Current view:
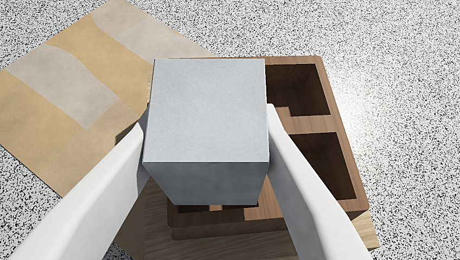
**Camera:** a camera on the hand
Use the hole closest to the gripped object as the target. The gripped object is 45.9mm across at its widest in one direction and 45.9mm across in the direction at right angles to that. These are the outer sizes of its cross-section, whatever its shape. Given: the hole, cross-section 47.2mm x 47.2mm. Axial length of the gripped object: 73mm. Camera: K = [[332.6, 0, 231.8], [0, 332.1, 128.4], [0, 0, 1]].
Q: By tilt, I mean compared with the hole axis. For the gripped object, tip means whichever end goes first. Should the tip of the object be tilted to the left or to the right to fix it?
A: The tip should be tilted to the left.

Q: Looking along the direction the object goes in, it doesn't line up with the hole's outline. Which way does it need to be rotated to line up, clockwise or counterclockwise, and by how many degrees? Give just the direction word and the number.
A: counterclockwise 6.2

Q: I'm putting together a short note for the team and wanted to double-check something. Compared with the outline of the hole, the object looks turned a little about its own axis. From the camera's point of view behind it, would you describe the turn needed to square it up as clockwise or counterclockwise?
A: Counterclockwise

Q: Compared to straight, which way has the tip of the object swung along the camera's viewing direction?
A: Away from the camera

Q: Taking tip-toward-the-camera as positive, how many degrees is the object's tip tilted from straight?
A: -6.7 degrees
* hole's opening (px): (215, 172)
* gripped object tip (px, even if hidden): (216, 165)
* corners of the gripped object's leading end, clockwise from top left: (180, 131), (253, 131), (255, 204), (175, 204)
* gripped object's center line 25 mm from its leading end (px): (213, 150)
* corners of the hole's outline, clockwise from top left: (175, 140), (248, 136), (258, 206), (177, 213)
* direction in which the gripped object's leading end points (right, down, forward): [0.00, 0.41, 0.91]
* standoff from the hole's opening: 9.7 mm
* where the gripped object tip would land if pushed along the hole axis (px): (215, 172)
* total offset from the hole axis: 0.0 mm
